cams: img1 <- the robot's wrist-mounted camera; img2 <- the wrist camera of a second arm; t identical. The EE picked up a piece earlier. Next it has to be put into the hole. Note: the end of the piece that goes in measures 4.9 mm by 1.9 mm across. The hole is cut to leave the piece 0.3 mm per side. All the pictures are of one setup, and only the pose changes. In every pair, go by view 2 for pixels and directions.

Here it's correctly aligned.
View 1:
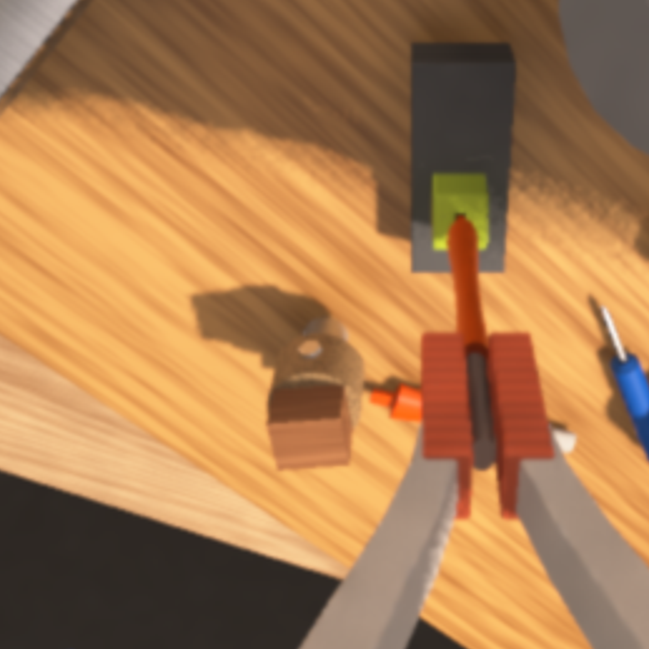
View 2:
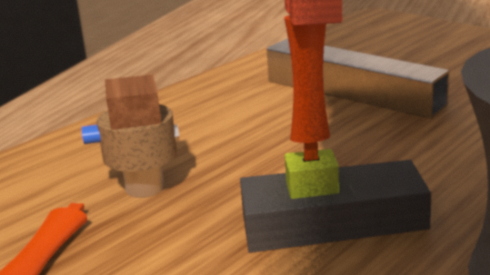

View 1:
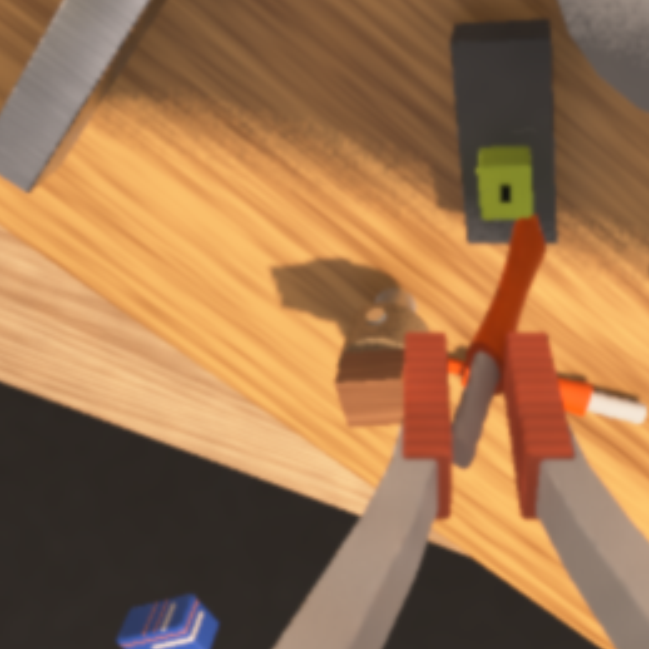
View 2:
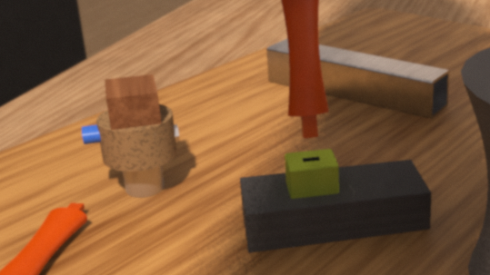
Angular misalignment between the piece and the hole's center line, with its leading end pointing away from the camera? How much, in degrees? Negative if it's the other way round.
-12

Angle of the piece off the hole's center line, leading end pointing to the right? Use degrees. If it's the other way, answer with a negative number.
2

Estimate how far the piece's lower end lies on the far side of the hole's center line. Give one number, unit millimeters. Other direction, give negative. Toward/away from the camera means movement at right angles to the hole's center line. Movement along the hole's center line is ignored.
-8.0
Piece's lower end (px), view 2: [310, 137]
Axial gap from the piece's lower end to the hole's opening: 12.4 mm
